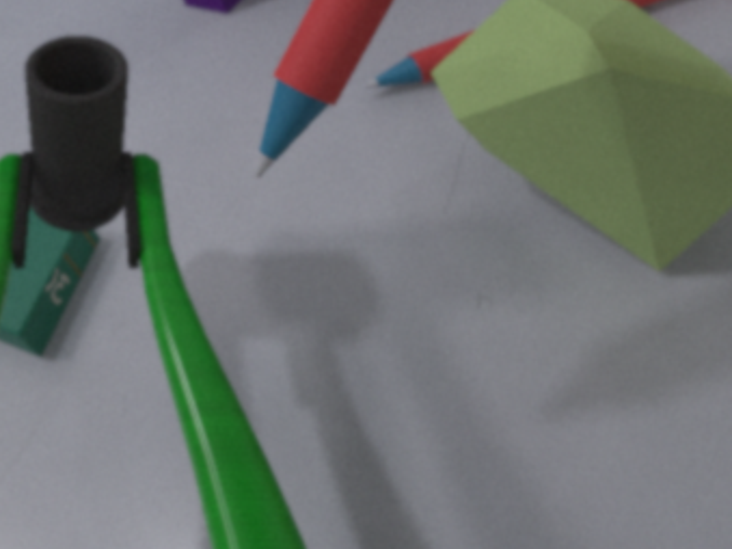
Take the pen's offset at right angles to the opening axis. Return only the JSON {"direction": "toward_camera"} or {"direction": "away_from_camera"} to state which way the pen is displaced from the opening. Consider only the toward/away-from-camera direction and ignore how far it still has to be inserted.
{"direction": "toward_camera"}
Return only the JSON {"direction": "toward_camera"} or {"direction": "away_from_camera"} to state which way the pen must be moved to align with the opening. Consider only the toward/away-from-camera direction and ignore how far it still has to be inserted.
{"direction": "away_from_camera"}
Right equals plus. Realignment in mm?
-27.0 mm
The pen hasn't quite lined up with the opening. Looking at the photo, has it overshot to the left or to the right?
It has overshot to the right.
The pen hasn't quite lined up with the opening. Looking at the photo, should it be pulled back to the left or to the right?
It should be pulled back to the left.
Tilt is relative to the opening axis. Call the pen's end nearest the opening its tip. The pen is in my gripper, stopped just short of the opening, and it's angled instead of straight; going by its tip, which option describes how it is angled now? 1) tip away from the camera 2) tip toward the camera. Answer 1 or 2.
2
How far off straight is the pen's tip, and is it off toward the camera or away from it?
30°, toward the camera
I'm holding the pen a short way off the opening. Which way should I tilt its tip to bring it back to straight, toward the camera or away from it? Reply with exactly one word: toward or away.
away
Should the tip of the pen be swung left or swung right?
It should be swung right.
